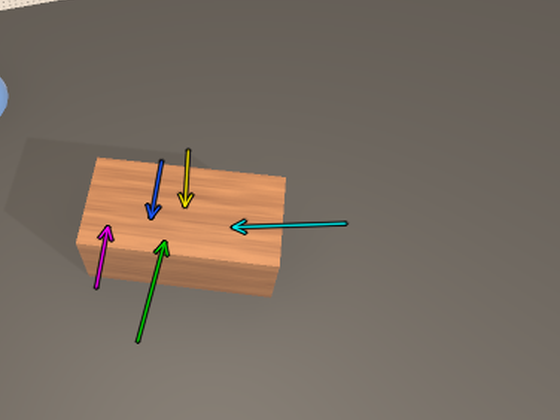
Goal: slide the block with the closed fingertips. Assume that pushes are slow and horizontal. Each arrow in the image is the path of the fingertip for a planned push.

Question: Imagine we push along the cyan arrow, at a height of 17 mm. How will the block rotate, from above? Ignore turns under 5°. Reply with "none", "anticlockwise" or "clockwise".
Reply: none

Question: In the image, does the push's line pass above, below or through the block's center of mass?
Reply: Through it

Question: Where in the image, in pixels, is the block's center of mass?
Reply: [184, 227]

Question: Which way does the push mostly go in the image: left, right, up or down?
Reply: left

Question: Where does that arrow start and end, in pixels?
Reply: From [345, 223] to [233, 227]
